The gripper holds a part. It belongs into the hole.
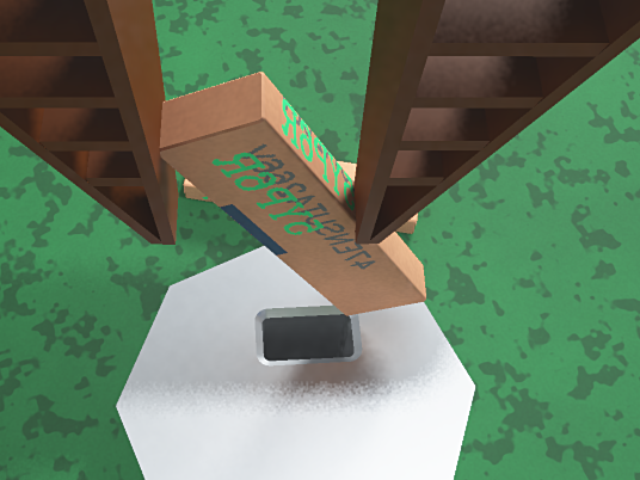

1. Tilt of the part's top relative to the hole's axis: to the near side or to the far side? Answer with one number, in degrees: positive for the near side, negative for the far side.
8

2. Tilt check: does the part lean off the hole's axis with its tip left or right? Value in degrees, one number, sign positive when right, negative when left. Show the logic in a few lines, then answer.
Tip at [383, 290]
50 mm back along its center line: [243, 148]
If it were straight, that would be at [434, 114]
The difference has a component of 180.7 px left
At about 8.43 px/mm, that's 180.7 / 8.43 = 21.4 mm
Its top leans asin(21.4 / 50) = 25° that way, so its tip points right
Answer: 25

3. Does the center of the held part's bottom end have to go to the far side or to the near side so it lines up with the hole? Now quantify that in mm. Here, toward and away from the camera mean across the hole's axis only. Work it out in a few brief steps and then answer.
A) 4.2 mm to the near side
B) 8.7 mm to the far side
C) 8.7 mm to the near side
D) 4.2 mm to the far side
Tip at [383, 290], hole at [308, 334]
Gap along the axis ≈ 4.7 mm
Pushed straight in, it lands at [380, 301]
Its miss has a component of 47.6 px to the far side
Scale that way ≈ 5.47 px/mm
Offset = 47.6 / 5.47 = 8.7 mm
Answer: C

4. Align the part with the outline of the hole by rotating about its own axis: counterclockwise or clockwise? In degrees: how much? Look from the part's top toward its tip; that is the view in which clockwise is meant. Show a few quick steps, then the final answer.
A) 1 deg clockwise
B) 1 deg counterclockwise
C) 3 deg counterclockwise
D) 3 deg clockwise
Across its tip, its midline runs from [343, 297] to [425, 282]
Matched to the hole, that would run from [344, 299] to [425, 280]
So it's rolled about 3° clockwise
Answer: C
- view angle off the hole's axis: 21 deg
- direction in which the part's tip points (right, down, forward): [0.43, 0.42, 0.80]
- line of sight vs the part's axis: 28 deg
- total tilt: 27 deg
